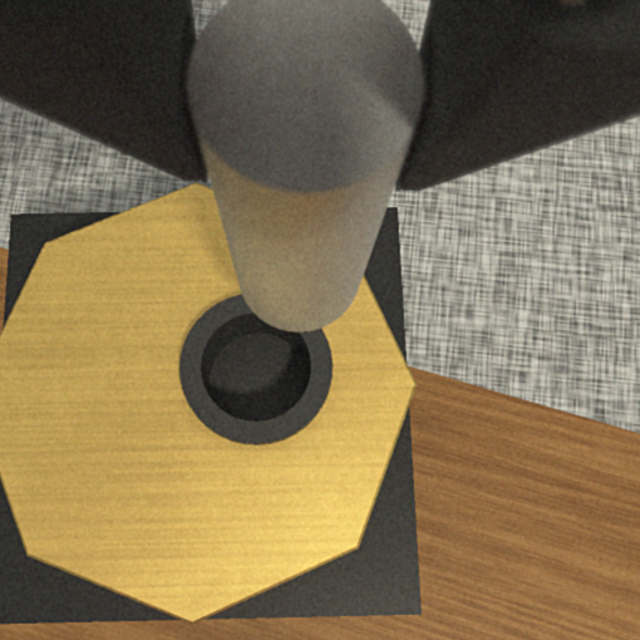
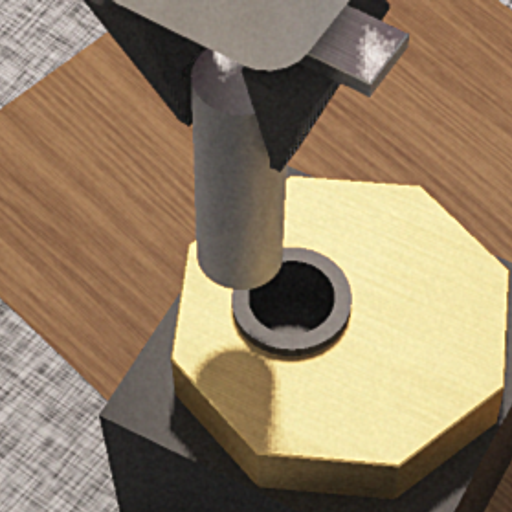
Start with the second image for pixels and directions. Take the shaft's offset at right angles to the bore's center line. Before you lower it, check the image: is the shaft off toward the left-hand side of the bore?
Yes
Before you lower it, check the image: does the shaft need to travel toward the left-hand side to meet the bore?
No
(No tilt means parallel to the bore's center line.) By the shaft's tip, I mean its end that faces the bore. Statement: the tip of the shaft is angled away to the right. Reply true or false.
false
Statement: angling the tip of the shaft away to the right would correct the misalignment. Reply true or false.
true
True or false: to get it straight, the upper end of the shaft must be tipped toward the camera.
True
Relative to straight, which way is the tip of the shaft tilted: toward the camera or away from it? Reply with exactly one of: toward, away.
toward
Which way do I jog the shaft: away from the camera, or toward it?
away
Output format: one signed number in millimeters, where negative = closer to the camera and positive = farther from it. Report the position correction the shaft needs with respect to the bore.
7.0
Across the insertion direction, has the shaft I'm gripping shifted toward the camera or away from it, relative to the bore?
It has shifted toward the camera.
